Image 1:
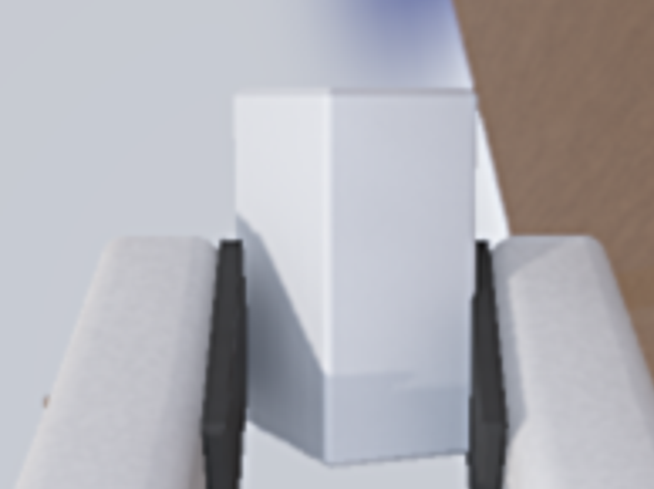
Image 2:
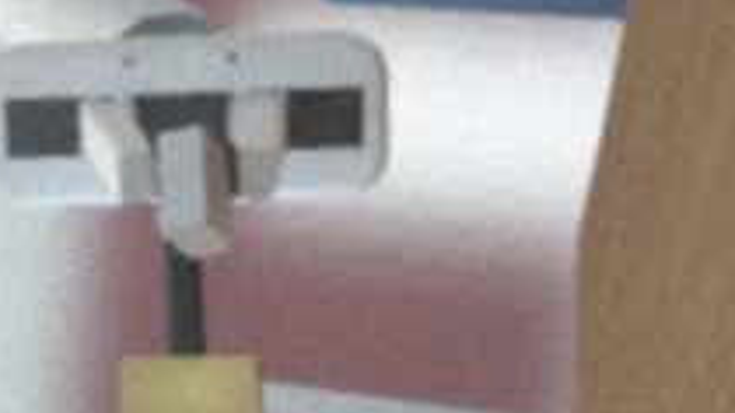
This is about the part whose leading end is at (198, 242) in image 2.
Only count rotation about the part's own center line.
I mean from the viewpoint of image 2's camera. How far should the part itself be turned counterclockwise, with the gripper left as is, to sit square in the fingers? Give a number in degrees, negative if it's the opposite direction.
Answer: -24
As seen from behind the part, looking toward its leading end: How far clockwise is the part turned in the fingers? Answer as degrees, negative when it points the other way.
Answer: 24
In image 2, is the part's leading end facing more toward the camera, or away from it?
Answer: toward
